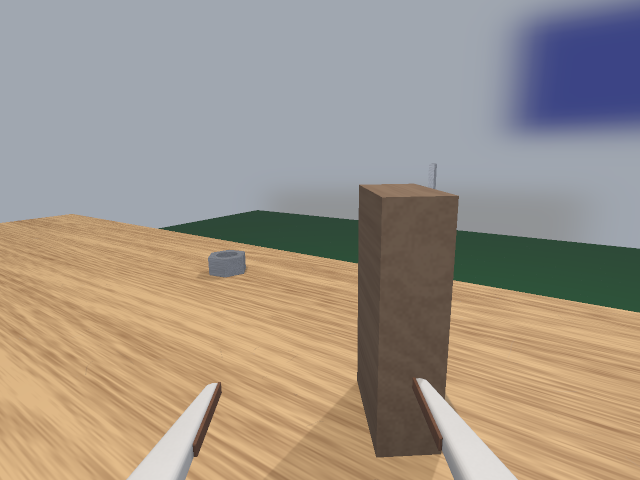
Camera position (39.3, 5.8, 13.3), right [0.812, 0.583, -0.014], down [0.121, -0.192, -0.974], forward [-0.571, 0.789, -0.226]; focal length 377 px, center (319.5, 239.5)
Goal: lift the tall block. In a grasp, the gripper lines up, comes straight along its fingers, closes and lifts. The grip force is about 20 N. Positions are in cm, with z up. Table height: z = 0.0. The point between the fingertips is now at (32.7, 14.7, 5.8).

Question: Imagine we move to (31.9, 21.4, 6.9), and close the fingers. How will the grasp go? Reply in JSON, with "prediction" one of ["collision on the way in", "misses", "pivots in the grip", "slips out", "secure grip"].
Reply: {"prediction": "secure grip"}

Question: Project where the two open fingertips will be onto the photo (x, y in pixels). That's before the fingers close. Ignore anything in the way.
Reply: (322, 290) and (453, 288)

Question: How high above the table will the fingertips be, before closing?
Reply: 6.9 cm

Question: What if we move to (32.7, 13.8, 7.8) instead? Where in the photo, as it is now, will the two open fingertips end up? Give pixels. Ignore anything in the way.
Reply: (193, 344) and (403, 339)

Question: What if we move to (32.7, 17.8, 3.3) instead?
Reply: (286, 402) and (439, 398)
